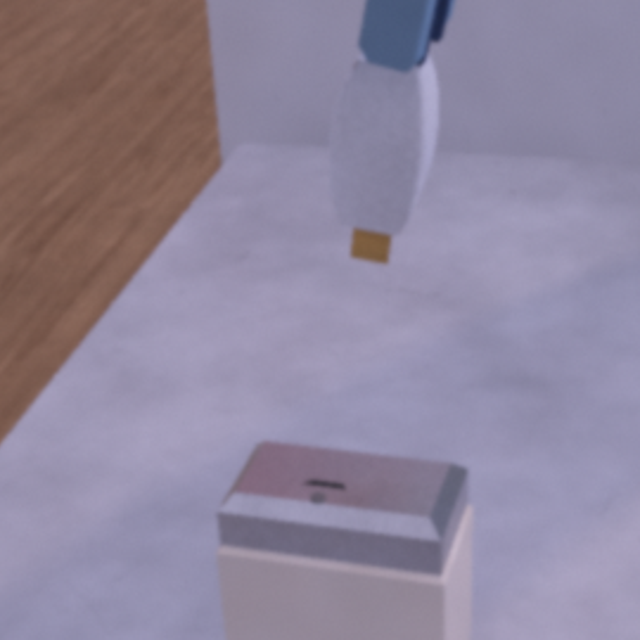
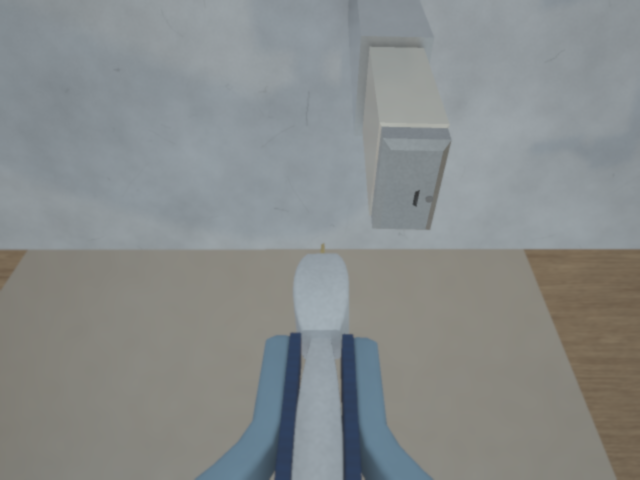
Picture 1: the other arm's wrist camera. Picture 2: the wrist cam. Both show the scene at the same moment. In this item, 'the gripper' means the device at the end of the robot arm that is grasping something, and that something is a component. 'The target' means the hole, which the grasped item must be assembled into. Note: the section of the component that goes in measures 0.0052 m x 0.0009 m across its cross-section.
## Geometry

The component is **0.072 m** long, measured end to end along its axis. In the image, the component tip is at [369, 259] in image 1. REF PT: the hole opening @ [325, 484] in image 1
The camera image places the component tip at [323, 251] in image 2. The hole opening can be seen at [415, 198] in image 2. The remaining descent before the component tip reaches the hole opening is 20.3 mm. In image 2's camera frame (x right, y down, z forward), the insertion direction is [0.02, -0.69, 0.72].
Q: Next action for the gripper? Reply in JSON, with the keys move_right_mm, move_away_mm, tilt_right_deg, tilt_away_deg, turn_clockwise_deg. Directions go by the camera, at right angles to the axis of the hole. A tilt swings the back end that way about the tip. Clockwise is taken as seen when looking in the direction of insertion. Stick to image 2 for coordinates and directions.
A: {"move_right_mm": 23.3, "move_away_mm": 3.7, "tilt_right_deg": -1, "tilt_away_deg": 8, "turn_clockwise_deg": 3}
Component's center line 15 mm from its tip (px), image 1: [382, 154]
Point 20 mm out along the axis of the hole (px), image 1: [317, 346]
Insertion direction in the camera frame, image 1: [0.05, 0.83, 0.56]
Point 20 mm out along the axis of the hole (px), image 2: [426, 253]
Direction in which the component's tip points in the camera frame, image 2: [0.02, -0.58, 0.81]
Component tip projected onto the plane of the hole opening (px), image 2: [324, 195]
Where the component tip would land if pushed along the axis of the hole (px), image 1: [373, 391]
